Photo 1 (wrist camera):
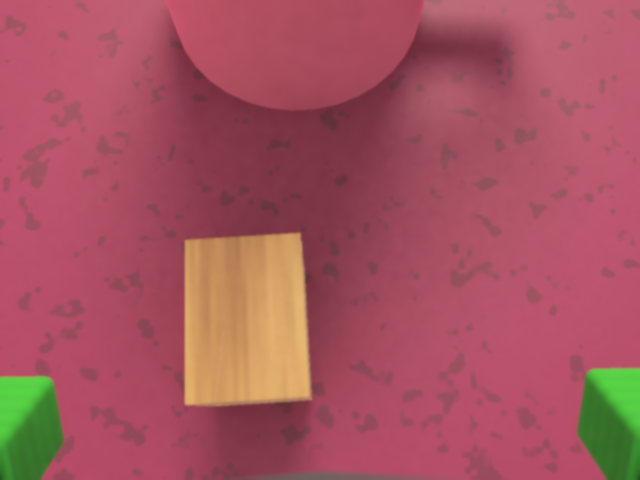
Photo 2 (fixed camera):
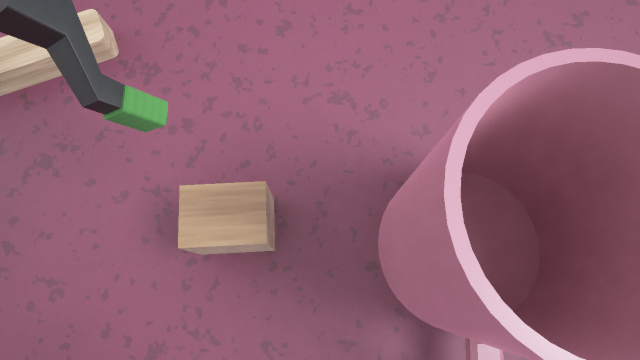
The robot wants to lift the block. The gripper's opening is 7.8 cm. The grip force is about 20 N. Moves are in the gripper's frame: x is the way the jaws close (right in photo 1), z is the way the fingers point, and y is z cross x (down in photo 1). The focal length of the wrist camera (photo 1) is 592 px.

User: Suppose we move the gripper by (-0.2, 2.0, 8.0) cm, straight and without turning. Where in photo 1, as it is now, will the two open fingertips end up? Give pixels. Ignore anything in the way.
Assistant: (176, 304) and (447, 300)

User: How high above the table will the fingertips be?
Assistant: -1.9 cm

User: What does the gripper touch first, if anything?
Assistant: The table

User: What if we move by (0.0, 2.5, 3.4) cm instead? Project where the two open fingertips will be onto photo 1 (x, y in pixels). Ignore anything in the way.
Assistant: (140, 415) and (499, 410)
